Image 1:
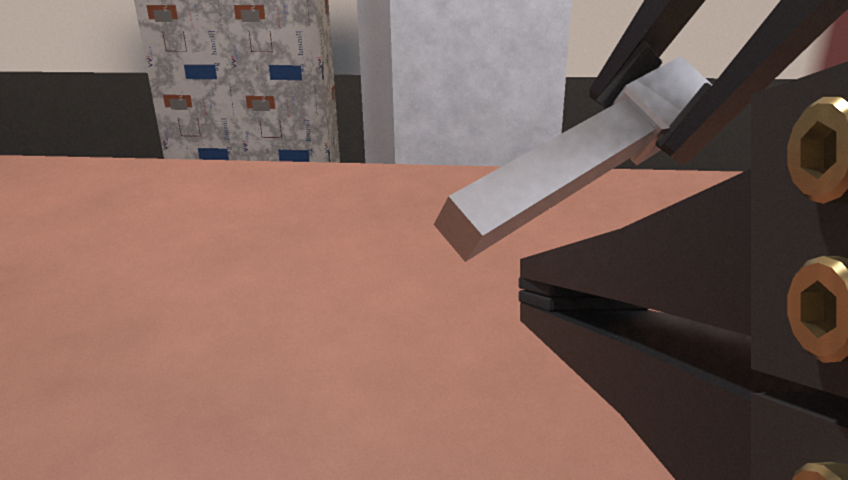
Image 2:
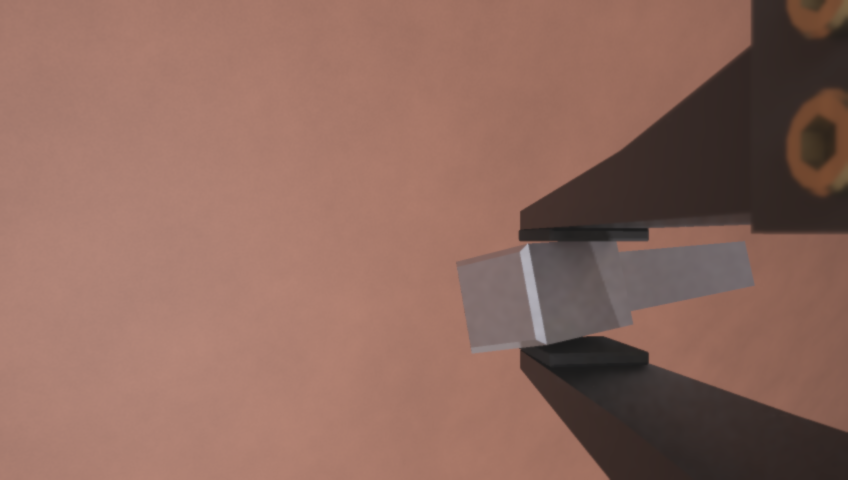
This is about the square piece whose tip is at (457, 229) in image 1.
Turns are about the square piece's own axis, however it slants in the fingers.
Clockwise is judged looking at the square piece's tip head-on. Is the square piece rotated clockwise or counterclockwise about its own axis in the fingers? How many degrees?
clockwise, 12°
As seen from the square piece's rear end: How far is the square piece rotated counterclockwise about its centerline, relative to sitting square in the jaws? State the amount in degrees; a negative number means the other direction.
12
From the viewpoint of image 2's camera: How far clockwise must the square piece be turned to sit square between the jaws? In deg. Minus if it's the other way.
12
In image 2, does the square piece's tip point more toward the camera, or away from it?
away
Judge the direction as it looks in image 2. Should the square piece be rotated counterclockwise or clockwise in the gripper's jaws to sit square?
clockwise
